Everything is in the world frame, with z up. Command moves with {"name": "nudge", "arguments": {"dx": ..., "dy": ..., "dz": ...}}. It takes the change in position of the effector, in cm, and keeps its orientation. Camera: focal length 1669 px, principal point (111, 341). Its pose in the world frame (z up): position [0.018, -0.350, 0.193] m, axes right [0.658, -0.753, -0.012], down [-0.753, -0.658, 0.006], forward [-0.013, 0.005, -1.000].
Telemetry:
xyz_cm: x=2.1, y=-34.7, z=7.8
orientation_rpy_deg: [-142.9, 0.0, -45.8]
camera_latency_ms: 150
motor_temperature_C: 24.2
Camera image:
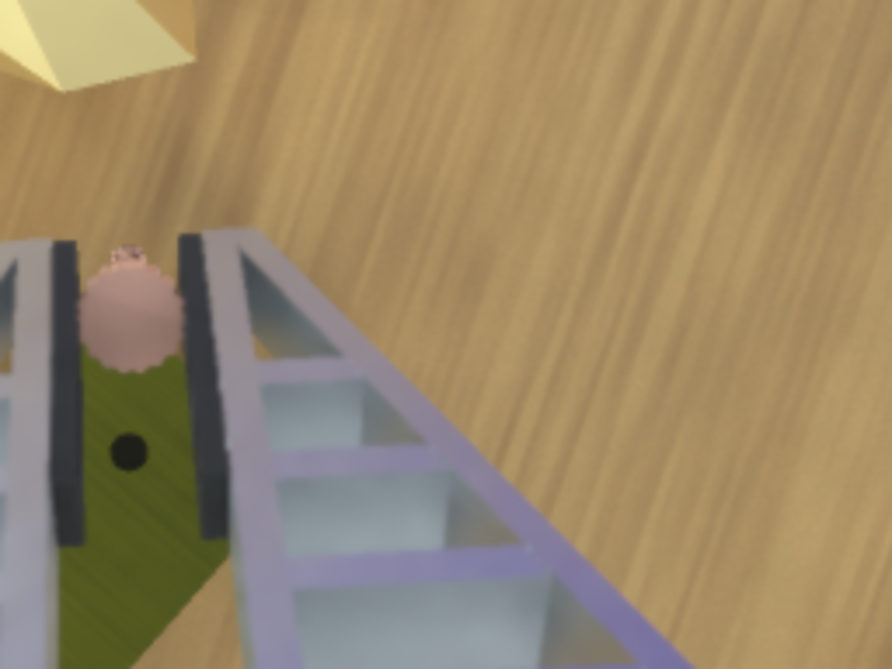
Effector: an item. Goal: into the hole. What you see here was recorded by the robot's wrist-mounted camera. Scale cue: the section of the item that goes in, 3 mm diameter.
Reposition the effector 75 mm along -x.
{"name": "nudge", "arguments": {"dx": -7.5, "dy": 0.0, "dz": 0.0}}
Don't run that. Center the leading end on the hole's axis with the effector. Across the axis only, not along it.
{"name": "nudge", "arguments": {"dx": -1.3, "dy": -1.2, "dz": 0.0}}
